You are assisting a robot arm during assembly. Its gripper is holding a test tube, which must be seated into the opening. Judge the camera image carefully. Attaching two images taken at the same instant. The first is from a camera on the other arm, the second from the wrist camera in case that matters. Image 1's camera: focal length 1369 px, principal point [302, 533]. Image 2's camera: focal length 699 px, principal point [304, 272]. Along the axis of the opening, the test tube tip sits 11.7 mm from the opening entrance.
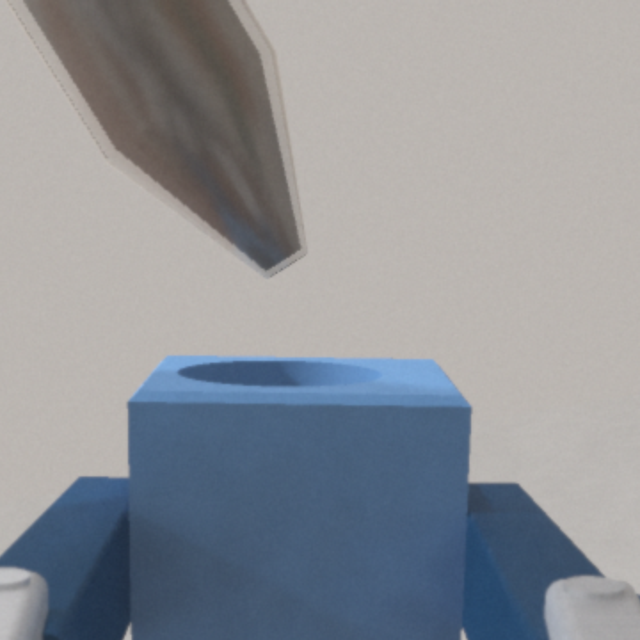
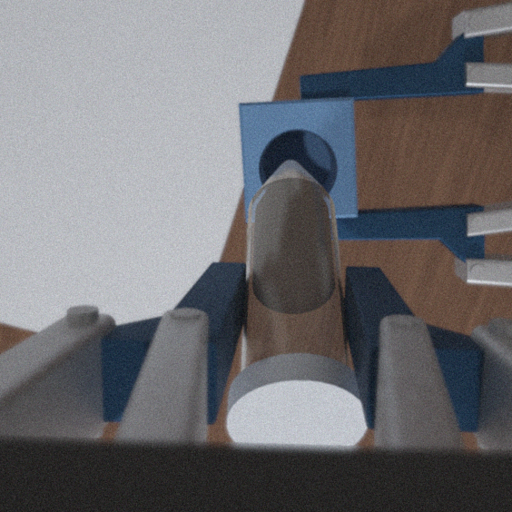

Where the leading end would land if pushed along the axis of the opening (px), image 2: [290, 167]
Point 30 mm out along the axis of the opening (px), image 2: [299, 173]
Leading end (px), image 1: [287, 266]
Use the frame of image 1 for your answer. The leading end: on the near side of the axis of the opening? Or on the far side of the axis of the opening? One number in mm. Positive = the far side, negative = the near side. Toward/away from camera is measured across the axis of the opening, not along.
2.1
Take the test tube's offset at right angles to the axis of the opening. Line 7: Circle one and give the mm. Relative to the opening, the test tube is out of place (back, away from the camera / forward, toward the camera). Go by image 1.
Back, away from the camera, 2.1 mm
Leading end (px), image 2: [290, 168]
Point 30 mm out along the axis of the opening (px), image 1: [283, 93]
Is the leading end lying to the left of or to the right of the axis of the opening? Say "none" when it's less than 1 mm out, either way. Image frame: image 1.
none
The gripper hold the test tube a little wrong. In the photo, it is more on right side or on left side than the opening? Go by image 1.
Right side
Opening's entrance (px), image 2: [298, 168]
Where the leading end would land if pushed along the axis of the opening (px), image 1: [285, 370]
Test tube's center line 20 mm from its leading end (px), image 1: [190, 107]
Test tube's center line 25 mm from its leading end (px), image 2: [292, 226]
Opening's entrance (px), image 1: [279, 372]
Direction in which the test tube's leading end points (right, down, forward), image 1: [0.53, 0.83, 0.19]
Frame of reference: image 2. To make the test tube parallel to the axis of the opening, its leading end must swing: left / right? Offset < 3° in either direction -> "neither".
neither
